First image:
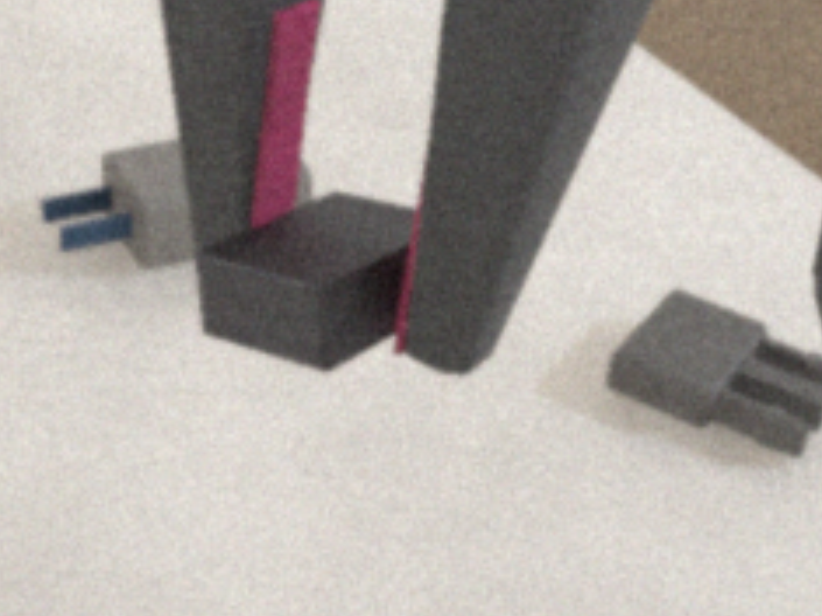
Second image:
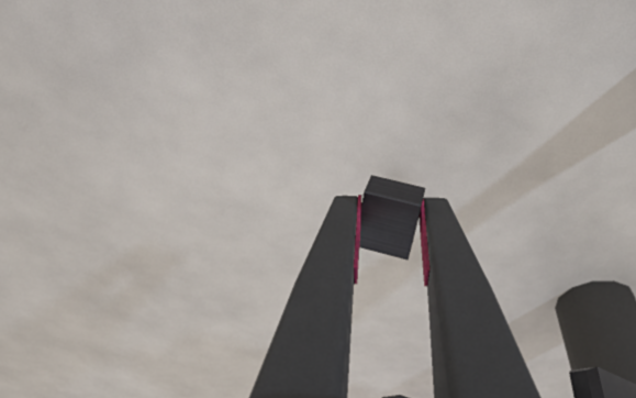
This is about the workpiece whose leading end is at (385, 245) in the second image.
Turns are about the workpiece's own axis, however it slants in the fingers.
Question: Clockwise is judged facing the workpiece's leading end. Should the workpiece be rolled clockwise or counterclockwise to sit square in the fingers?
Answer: clockwise
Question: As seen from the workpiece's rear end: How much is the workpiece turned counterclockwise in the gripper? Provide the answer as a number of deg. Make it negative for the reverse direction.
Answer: -13
